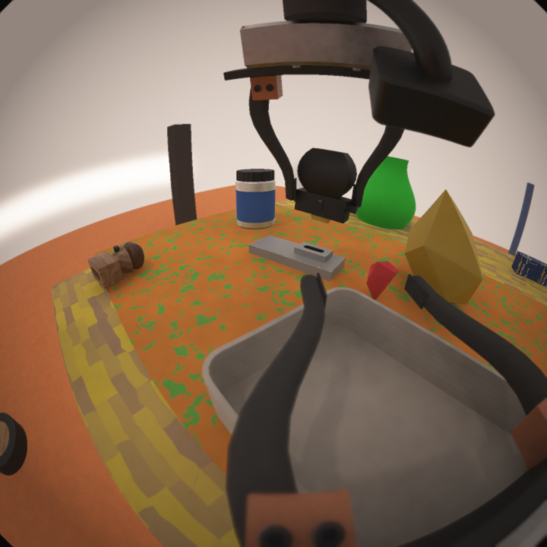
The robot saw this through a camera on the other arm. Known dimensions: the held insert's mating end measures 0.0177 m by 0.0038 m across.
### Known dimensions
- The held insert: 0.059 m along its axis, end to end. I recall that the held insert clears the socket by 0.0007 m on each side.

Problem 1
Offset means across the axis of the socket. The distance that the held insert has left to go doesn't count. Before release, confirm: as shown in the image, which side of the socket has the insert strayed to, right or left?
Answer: Right
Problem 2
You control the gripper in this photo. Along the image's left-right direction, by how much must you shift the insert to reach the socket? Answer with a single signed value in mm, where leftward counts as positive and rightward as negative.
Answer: +3 mm
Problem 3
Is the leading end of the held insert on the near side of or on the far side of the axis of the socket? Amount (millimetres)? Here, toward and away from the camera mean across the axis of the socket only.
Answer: Unclear from this view: probably between 8 mm to the near side and 2 mm to the far side. A closer look or another angle would help.
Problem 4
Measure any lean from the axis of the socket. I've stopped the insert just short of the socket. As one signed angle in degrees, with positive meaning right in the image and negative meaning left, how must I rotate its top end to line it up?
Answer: -4°
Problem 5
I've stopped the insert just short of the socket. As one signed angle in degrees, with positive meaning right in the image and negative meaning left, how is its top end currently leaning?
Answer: 4°
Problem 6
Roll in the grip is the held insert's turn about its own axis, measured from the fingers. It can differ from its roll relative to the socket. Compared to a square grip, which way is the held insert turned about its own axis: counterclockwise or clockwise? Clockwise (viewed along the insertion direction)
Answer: Clockwise
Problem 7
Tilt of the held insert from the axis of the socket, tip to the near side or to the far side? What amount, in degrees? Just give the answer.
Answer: 2 degrees to the far side
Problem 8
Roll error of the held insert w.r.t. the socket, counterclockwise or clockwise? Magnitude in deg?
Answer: 2 degrees counterclockwise
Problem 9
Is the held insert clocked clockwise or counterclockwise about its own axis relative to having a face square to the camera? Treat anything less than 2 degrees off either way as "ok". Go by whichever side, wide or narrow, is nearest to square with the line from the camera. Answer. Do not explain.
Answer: Clockwise
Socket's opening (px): (313, 248)
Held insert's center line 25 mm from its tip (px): (324, 191)
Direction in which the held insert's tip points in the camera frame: [-0.07, 0.84, 0.54]
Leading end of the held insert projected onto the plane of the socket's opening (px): (317, 250)
